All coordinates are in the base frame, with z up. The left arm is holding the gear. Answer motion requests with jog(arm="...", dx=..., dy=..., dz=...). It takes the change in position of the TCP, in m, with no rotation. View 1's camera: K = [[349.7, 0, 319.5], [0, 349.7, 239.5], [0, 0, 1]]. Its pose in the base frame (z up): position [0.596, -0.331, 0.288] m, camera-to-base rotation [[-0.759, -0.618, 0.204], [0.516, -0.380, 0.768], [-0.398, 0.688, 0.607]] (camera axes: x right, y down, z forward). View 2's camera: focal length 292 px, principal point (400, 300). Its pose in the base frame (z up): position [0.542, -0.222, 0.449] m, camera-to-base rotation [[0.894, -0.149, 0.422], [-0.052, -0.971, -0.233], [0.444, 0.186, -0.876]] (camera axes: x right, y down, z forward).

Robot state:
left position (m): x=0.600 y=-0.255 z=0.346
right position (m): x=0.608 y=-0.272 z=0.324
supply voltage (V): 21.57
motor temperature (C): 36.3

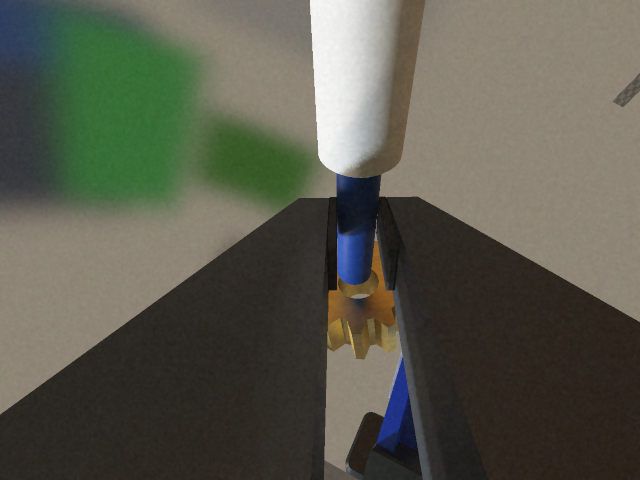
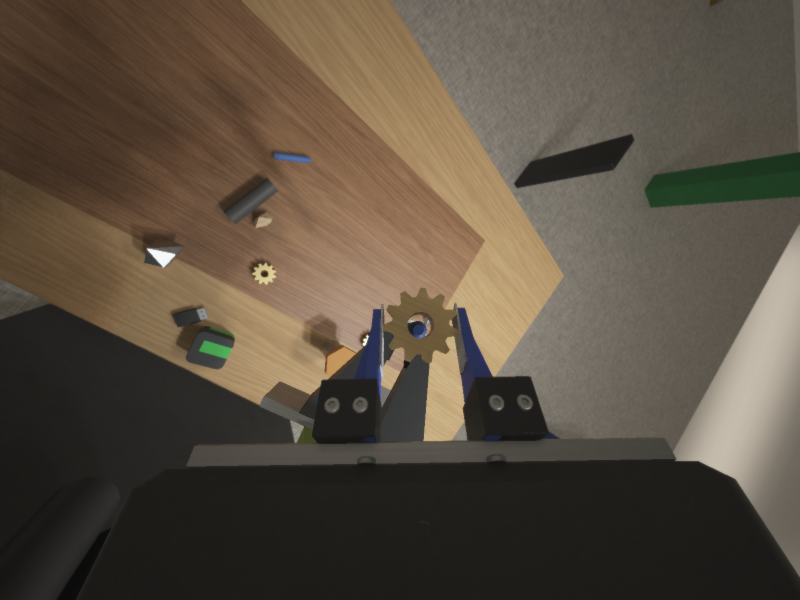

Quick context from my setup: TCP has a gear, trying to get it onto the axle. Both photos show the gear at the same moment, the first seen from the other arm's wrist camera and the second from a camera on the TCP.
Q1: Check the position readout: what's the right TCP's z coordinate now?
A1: 0.324 m
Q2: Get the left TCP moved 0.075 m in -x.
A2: jog(arm="left", dx=-0.075, dy=0.000, dz=0.000)
